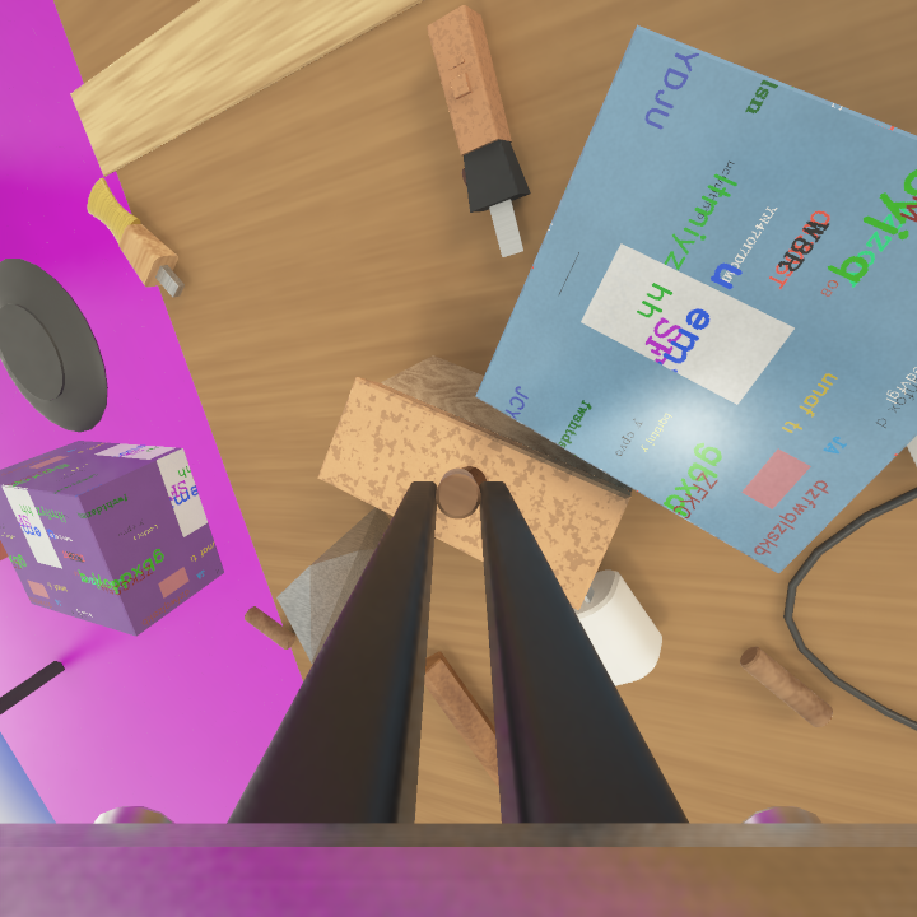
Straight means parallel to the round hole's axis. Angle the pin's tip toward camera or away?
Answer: toward
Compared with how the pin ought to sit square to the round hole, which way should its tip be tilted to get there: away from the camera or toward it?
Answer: Toward it
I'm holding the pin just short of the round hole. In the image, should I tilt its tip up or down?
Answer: Down
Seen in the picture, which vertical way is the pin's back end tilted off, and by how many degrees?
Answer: Down, 4.0°
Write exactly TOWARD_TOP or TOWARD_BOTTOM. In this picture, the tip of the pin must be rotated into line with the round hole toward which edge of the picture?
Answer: TOWARD_BOTTOM
